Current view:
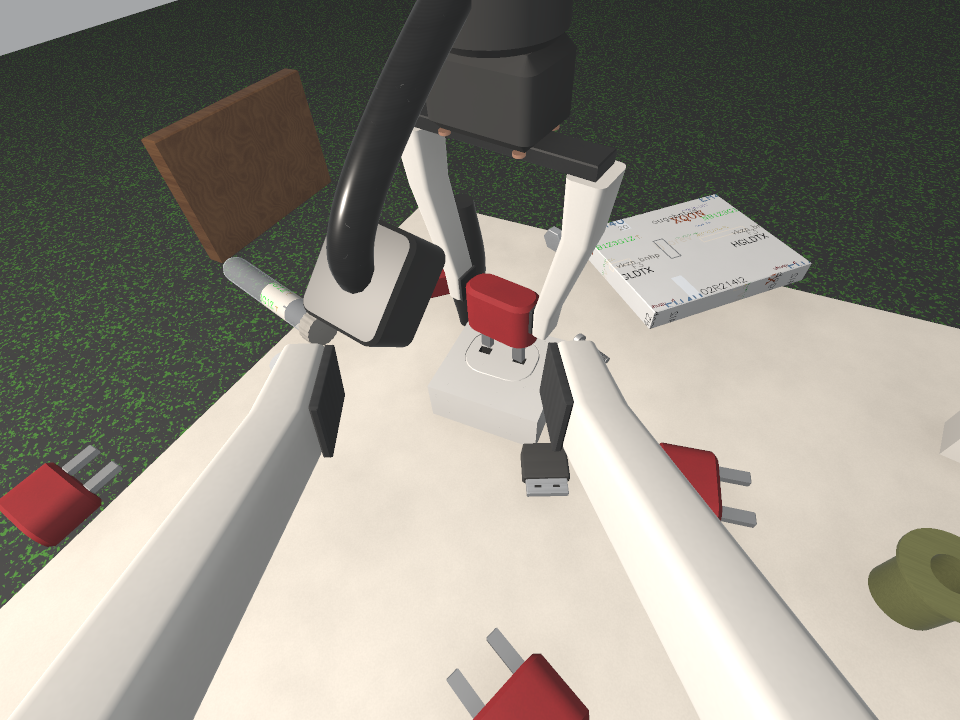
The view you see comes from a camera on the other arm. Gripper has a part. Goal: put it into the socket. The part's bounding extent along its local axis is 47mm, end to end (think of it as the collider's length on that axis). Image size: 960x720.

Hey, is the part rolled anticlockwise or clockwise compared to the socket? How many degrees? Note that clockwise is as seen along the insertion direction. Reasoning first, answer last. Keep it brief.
Across its bottom, its midline runs from [483, 342] to [523, 361]
Matched to the socket, that would run from [481, 345] to [525, 358]
So it's rolled about 12° clockwise
Final answer: Clockwise, 12°
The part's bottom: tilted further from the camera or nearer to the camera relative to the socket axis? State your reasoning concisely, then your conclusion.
If it were straight, the part would be seen about 42° from end-on
It's seen about 44° from end-on
Its back end leans 44 - 42 = 2° further from the camera, so its bottom points nearer to the camera
Final answer: Nearer
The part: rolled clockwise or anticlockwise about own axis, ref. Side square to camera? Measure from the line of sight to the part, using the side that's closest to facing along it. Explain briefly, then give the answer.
Across its bottom, its midline runs from [483, 342] to [523, 361]
Square to the camera, that would run from [479, 352] to [526, 351]
So it's rolled about 34° clockwise
Final answer: Clockwise
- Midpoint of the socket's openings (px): [502, 355]
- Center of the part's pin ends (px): [502, 351]
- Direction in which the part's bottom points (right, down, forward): [0.05, 0.69, 0.72]
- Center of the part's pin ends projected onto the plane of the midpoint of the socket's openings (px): [503, 355]
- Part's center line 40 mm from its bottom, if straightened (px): [502, 302]
